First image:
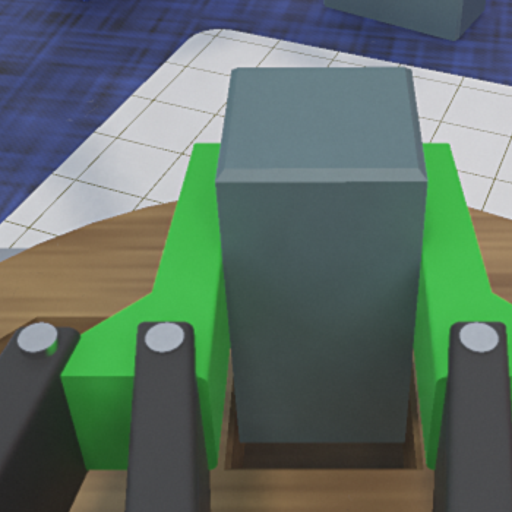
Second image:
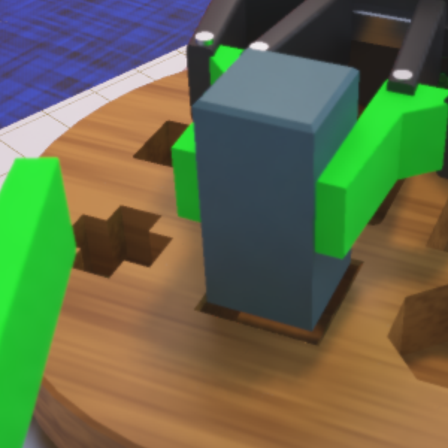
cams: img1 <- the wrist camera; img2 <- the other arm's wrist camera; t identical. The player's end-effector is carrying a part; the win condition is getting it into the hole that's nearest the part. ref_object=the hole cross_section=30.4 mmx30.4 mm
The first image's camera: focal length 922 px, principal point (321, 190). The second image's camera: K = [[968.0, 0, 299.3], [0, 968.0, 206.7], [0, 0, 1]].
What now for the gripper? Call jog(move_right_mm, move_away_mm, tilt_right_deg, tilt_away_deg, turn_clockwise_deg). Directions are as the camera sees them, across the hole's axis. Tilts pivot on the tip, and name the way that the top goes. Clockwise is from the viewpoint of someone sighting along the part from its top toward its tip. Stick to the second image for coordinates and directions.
jog(0.2, 1.0, 0, 0, 0)

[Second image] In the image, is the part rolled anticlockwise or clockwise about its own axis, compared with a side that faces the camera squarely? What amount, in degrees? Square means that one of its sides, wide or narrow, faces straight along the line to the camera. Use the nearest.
23 degrees clockwise
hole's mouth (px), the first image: (323, 390)
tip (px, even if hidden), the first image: (322, 382)
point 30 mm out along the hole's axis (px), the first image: (323, 266)
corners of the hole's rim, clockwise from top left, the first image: (242, 326), (404, 326), (417, 465), (230, 465)
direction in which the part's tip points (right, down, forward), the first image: [0.00, 0.78, 0.63]
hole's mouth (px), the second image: (281, 285)
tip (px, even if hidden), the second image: (280, 284)
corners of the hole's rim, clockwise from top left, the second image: (250, 234), (359, 262), (316, 342), (198, 308)
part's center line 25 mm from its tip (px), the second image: (279, 203)
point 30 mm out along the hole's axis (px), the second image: (279, 187)
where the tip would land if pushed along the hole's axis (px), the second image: (280, 287)
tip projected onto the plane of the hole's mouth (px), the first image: (322, 386)
